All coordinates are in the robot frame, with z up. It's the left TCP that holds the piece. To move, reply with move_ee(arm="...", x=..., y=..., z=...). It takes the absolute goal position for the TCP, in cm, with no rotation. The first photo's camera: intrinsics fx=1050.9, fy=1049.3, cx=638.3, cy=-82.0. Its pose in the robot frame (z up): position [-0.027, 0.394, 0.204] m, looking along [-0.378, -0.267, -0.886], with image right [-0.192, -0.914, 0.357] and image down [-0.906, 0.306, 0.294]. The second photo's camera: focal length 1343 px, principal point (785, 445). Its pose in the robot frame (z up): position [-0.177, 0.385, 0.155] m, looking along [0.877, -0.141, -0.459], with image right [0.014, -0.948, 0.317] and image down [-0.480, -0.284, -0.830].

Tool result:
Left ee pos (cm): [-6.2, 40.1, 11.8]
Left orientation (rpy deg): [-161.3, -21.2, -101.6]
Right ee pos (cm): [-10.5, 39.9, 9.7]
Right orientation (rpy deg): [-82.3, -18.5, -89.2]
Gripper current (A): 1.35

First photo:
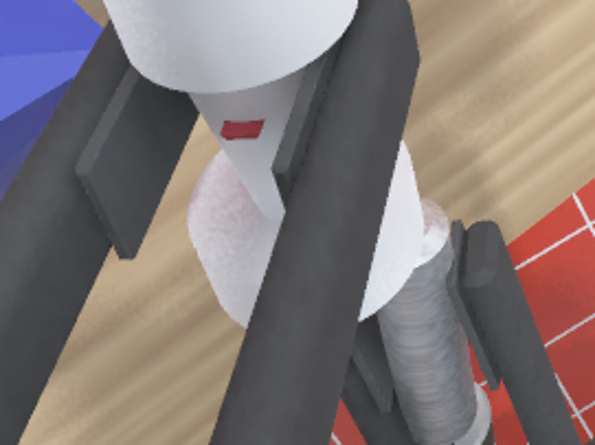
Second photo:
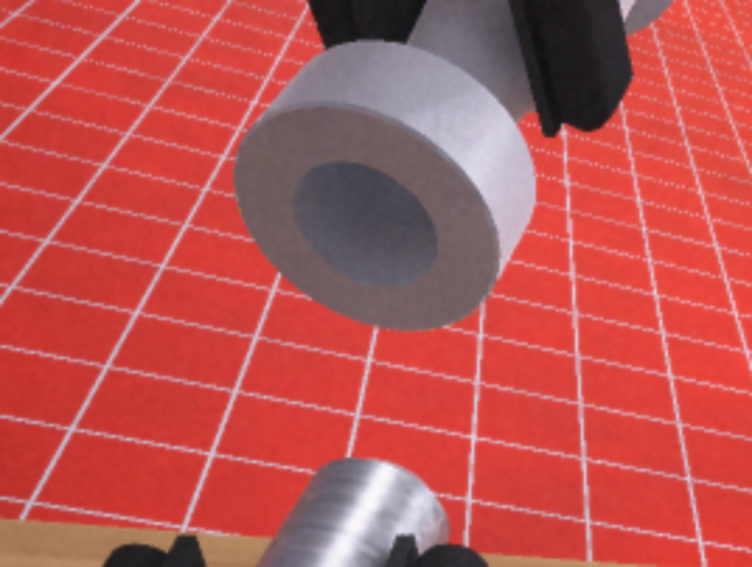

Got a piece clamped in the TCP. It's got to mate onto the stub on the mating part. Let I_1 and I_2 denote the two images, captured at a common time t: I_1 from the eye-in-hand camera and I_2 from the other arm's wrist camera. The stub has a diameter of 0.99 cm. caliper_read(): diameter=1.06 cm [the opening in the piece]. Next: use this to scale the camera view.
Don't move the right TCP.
move_ee(arm="right", x=-10.5, y=39.9, z=9.7)
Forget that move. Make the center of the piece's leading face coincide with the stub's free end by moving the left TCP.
move_ee(arm="left", x=-7.3, y=39.4, z=10.4)
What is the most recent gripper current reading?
1.35 A
